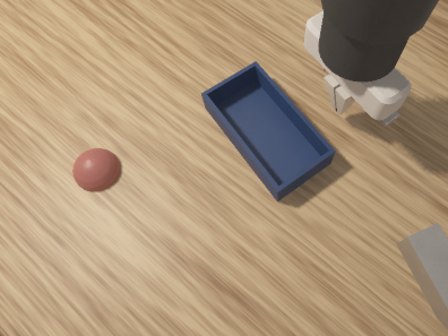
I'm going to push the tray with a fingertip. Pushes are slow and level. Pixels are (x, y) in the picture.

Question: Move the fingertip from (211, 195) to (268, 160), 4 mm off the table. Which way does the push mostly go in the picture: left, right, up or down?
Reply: right

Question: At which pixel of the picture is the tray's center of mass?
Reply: (266, 130)

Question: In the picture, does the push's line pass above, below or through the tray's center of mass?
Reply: Below it

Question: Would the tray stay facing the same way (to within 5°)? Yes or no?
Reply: No
